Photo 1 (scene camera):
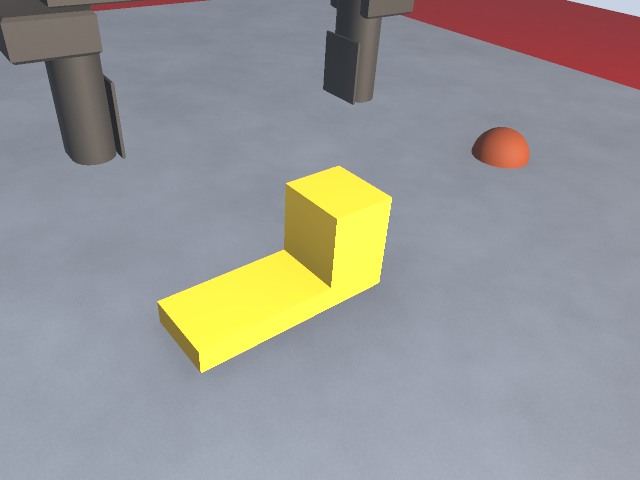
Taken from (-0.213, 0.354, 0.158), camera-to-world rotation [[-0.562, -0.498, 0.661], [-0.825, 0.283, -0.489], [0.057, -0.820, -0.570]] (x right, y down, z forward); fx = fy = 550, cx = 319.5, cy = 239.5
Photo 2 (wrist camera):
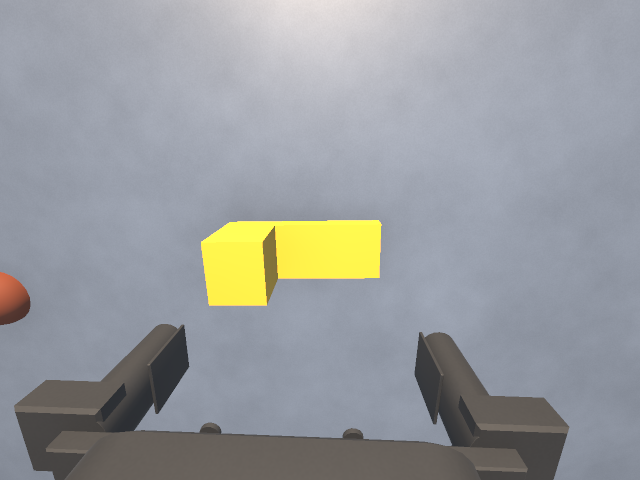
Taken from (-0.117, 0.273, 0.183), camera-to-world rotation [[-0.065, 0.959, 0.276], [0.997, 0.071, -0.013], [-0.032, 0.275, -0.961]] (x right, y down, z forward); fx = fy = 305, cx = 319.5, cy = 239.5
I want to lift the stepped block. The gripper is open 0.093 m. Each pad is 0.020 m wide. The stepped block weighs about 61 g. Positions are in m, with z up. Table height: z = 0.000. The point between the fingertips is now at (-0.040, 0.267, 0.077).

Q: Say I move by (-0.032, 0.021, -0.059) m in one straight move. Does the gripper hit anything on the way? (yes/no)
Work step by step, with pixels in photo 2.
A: Path of the gripper's tip: (300, 349) to (351, 237)
Height above the table: 0.077 m to 0.018 m
After 0.038 m, a finger hits the stepped block at (209, 283).
Answer: yes

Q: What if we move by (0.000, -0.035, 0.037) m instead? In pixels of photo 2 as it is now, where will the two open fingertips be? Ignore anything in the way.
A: (11, 414) and (330, 427)

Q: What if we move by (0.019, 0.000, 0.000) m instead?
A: (189, 384) and (409, 392)

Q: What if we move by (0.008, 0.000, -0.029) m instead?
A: (213, 324) and (398, 330)

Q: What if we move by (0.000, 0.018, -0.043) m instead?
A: (256, 300) and (429, 305)

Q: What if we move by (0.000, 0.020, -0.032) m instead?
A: (254, 310) and (438, 315)

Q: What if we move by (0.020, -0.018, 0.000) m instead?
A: (148, 382) and (366, 390)
